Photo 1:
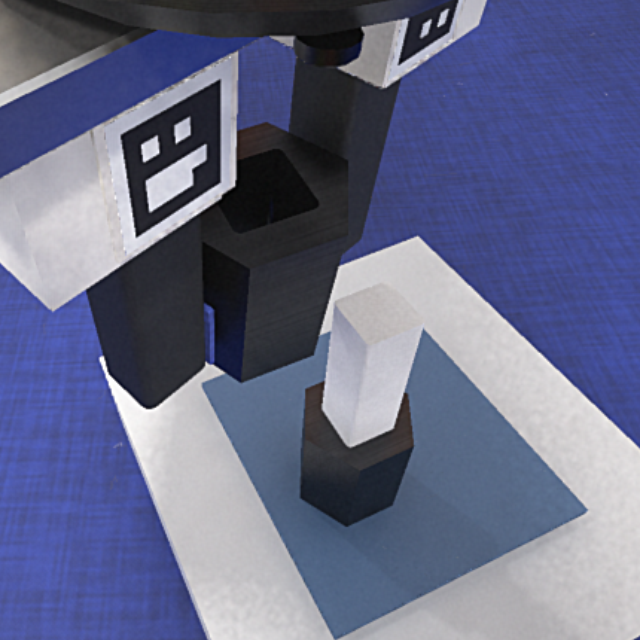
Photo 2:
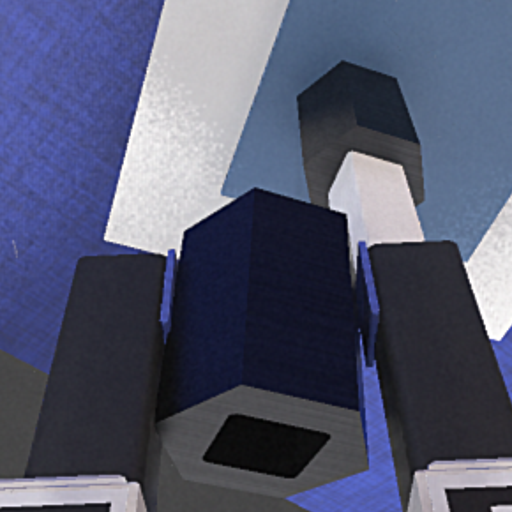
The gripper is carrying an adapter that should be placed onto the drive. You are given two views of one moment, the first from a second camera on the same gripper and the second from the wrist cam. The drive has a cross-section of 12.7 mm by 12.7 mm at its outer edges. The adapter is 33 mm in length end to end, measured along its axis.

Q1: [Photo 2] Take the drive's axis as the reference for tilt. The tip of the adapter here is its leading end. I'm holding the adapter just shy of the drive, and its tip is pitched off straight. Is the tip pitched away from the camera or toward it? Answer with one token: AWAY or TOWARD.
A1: TOWARD

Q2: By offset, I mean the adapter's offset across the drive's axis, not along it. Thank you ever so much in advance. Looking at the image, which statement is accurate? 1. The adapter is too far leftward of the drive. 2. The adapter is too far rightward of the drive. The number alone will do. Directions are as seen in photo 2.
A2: 1

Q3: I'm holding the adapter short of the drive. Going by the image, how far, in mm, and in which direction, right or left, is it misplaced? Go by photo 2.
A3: 18.4 mm, left

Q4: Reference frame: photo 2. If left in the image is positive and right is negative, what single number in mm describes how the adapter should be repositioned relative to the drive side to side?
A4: -18.4 mm

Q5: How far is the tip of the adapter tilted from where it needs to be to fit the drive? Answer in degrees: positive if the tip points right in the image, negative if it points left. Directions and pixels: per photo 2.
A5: +3.8°

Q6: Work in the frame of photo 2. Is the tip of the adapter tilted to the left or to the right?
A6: The tip is tilted to the right.

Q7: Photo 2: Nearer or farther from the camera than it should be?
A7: nearer

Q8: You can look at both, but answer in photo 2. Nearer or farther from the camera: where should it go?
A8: farther

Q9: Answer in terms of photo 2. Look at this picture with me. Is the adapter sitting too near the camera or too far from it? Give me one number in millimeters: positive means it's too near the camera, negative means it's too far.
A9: +17.6 mm
